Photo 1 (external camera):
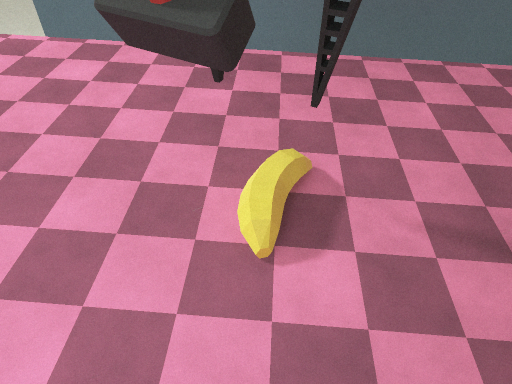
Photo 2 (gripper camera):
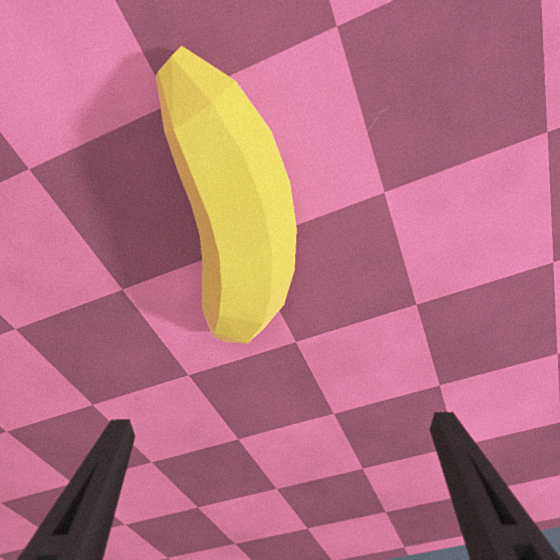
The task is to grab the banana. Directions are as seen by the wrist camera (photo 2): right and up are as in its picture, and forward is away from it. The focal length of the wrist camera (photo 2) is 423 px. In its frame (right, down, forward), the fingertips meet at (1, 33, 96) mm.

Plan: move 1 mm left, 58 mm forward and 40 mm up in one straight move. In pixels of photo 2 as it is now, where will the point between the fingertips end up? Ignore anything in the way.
(278, 259)

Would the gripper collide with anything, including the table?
No
